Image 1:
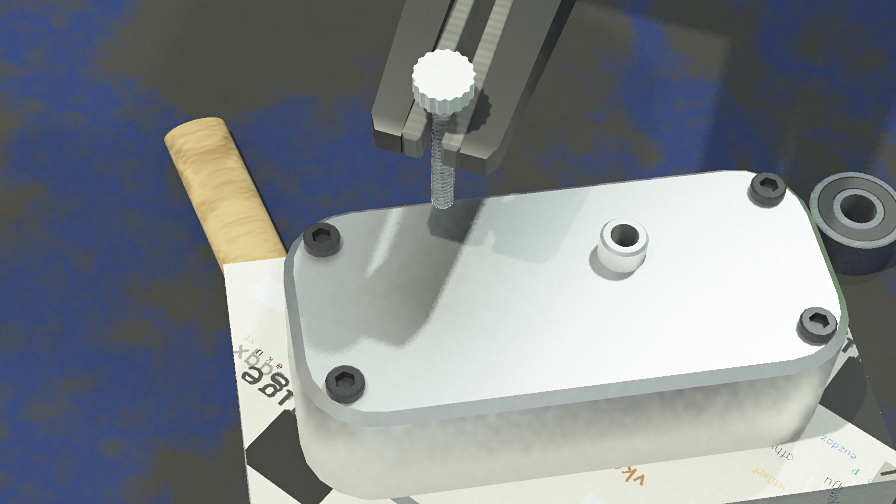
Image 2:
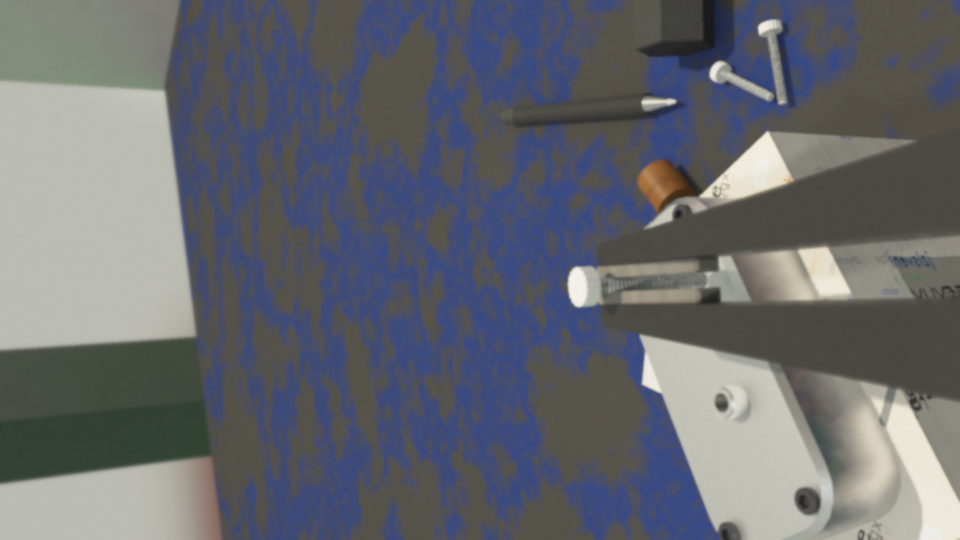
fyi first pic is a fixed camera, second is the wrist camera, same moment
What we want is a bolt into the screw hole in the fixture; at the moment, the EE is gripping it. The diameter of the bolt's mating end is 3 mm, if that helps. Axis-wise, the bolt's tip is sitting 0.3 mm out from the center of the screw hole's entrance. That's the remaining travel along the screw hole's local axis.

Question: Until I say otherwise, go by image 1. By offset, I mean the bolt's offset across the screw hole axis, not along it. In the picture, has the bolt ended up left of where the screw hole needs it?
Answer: Yes
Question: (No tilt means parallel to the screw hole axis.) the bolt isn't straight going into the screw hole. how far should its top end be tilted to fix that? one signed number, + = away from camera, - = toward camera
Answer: +7°
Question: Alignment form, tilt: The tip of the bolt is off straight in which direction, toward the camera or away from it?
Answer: The tip is off straight by 7° away from the camera.
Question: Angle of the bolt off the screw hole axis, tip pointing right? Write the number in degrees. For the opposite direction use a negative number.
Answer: +1
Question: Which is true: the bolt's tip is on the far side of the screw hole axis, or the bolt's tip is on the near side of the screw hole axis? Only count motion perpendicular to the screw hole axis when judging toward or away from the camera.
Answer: Far side
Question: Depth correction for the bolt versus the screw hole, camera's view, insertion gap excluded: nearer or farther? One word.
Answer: nearer
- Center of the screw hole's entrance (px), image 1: (624, 235)
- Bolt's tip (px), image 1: (442, 199)
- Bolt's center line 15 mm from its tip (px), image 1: (443, 134)
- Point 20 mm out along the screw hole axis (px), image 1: (646, 132)
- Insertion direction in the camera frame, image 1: [-0.04, 0.60, 0.80]
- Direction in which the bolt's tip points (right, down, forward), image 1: [-0.01, 0.49, 0.87]
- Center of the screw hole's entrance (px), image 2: (721, 402)
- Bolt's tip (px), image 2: (703, 279)
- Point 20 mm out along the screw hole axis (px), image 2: (638, 414)
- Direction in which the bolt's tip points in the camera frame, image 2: [0.93, -0.05, 0.36]
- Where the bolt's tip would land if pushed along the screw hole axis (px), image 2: (705, 279)
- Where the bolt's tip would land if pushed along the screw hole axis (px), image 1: (442, 201)
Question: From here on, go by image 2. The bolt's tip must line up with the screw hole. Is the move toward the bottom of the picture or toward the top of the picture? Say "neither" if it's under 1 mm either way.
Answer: Down
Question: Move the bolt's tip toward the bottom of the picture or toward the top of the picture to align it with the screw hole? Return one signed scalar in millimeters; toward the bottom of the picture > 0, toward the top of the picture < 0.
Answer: +24
